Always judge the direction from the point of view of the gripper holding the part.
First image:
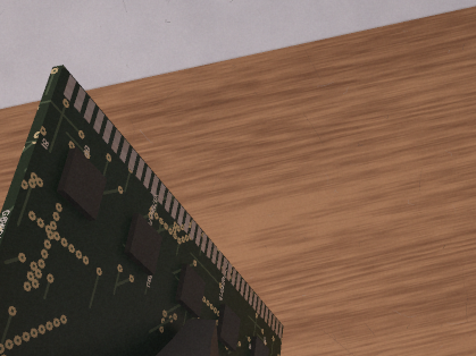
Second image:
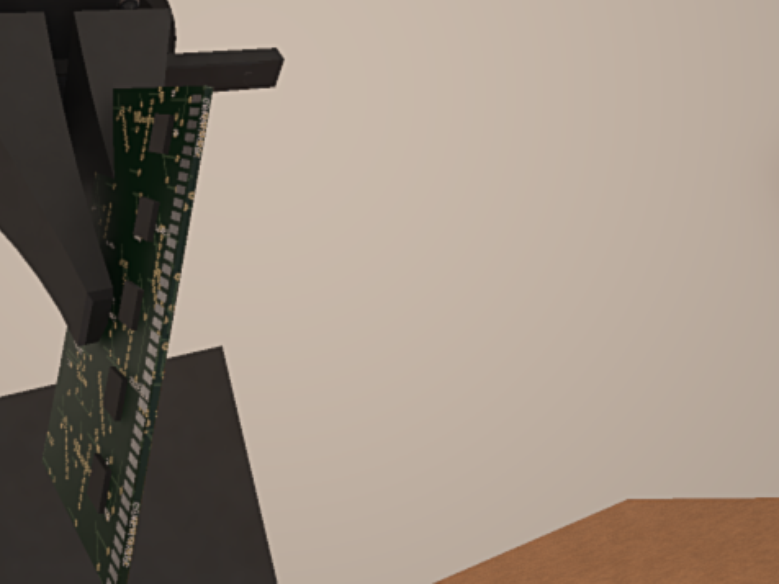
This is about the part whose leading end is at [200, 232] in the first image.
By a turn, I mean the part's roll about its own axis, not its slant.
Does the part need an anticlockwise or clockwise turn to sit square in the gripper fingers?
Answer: Clockwise
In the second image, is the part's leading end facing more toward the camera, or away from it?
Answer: Toward
